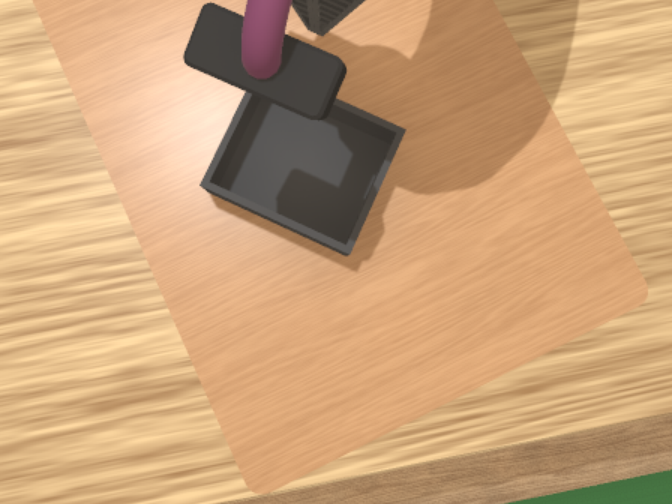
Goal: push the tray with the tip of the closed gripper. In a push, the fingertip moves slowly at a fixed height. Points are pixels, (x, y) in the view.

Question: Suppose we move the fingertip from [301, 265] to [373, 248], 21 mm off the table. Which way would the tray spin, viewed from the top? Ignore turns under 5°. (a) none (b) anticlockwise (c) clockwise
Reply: b

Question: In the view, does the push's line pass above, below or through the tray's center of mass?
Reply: Below it
